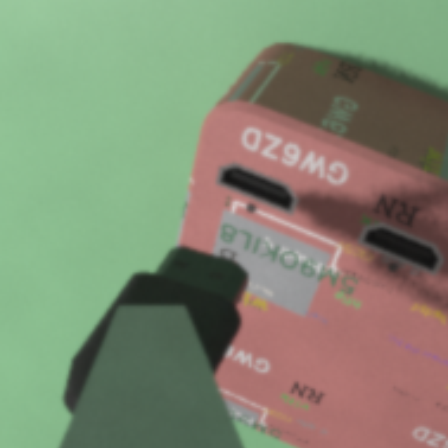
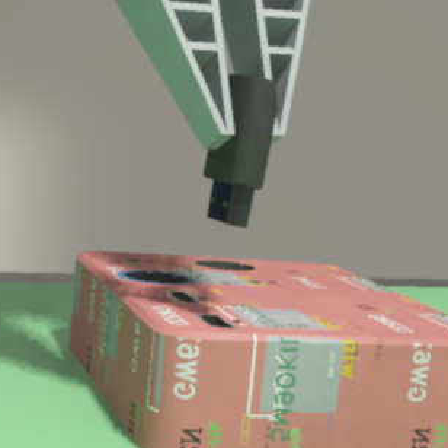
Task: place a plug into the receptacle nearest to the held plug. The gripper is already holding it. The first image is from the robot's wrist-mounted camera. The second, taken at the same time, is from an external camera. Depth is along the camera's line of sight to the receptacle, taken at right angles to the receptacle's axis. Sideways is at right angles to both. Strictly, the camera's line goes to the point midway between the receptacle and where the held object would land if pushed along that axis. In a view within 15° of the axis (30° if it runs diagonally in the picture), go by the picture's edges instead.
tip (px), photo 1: [209, 261]
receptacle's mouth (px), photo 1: [257, 186]
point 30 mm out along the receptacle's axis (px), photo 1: [192, 288]
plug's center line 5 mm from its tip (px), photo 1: [197, 282]
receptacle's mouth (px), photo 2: [215, 321]
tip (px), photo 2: [224, 222]
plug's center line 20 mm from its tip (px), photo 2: [240, 135]
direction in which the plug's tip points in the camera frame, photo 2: [-0.19, 0.98, 0.10]
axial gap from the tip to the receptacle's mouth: 0.023 m
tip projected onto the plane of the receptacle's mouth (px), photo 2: [214, 321]
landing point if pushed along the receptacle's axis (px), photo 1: [257, 186]
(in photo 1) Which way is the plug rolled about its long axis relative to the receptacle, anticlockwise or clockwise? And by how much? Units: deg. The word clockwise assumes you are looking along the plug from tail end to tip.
10° anticlockwise
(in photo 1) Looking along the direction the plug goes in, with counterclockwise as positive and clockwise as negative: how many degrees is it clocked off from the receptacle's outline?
10°
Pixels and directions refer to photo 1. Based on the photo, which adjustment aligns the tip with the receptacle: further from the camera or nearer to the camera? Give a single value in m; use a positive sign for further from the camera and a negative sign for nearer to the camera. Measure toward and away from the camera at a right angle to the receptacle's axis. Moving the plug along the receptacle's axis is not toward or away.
0.000
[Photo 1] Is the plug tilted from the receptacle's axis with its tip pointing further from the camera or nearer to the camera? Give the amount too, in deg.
5° nearer
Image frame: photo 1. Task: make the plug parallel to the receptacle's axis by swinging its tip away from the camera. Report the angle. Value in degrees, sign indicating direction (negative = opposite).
5
